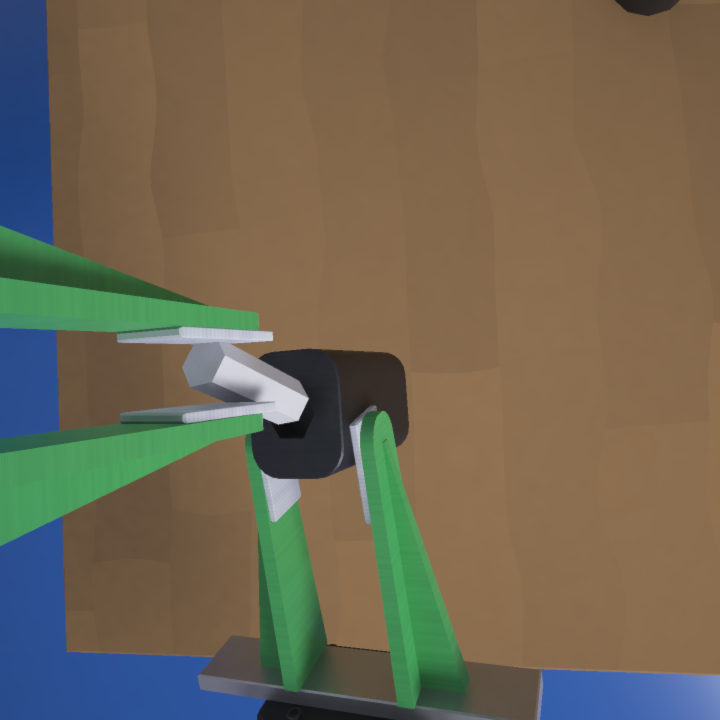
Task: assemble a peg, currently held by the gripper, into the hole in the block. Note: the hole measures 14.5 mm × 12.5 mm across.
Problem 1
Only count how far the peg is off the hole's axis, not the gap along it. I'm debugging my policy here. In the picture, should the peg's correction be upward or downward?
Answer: Downward
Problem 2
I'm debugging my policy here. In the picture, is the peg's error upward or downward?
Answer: Upward
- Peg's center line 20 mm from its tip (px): (238, 378)
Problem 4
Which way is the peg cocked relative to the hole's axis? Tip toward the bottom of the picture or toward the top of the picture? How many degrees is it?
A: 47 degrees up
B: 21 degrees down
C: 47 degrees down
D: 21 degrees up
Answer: B
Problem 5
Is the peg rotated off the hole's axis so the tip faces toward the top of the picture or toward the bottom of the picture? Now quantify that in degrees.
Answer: Down, 21 degrees
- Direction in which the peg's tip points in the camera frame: [0.49, 0.34, 0.80]
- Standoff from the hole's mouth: 0.0054 m
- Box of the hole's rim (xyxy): [267, 391, 312, 438]
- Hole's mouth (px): (289, 414)
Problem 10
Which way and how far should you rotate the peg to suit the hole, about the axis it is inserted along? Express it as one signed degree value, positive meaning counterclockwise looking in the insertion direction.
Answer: -7°
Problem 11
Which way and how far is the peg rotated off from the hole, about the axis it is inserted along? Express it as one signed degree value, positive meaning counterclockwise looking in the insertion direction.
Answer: +7°
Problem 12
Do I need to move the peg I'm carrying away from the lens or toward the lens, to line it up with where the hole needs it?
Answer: I need to move it away from the lens.
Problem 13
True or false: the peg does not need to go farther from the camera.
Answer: False
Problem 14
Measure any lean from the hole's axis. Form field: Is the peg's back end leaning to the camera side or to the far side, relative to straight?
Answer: The back end leans 6° to the far side.
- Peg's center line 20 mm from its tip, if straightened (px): (247, 408)
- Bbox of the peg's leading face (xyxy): [270, 381, 307, 423]
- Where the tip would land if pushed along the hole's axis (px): (298, 401)
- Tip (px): (288, 402)
